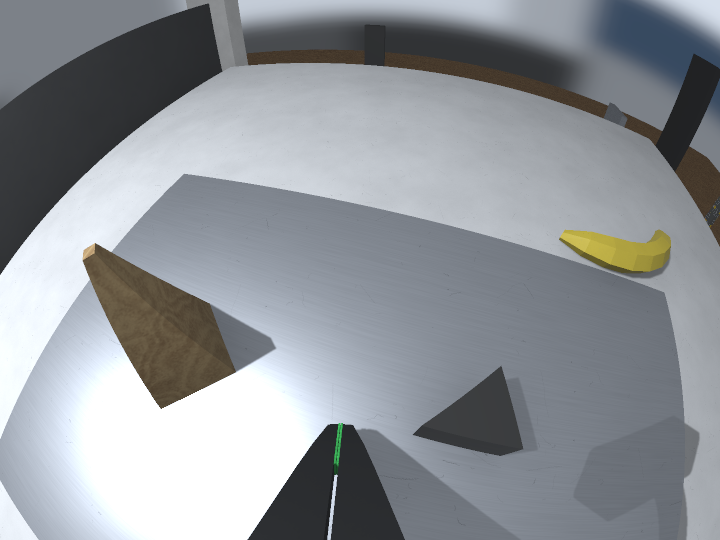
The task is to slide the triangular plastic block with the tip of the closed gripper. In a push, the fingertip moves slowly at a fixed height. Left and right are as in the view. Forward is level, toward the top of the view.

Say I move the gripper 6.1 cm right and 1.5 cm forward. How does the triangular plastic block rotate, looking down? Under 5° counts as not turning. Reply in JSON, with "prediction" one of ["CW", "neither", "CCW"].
{"prediction": "CW"}
